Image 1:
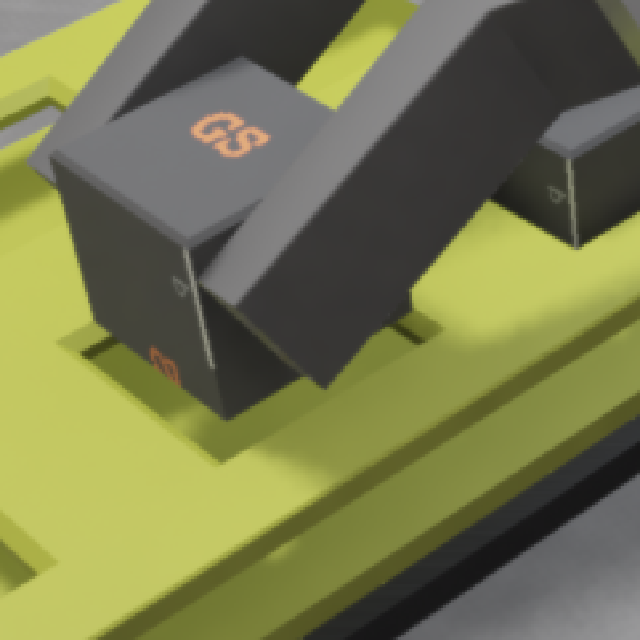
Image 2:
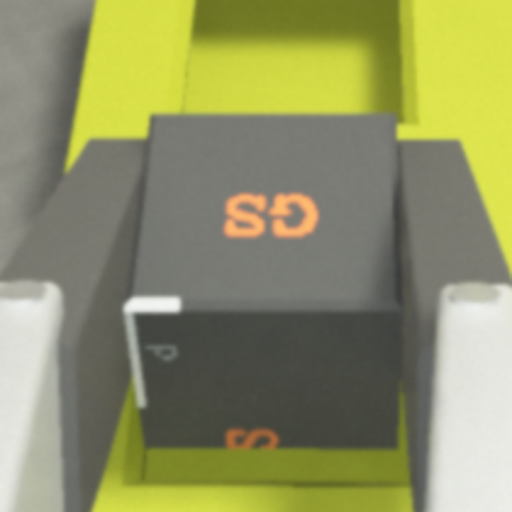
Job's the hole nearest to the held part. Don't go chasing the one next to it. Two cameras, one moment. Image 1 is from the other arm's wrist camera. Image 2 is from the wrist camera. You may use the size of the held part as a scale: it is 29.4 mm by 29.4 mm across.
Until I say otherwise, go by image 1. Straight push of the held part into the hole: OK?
Yes. It's lined up and straight, so slide it straight in.
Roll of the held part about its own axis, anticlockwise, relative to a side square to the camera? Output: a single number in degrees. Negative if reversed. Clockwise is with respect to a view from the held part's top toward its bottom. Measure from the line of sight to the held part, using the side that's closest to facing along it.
29.3
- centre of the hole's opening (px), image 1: (248, 335)
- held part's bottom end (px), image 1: (253, 321)
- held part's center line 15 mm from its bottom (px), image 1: (233, 224)
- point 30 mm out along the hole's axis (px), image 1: (206, 137)
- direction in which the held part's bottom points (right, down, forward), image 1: [0.09, 0.75, 0.66]
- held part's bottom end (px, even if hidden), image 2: (275, 349)
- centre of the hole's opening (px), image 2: (283, 357)
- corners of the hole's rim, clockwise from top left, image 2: (163, 255), (410, 256), (418, 472), (140, 470)
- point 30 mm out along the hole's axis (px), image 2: (277, 193)
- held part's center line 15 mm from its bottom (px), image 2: (271, 270)
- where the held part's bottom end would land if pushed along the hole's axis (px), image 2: (275, 361)
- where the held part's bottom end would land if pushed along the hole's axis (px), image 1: (256, 336)
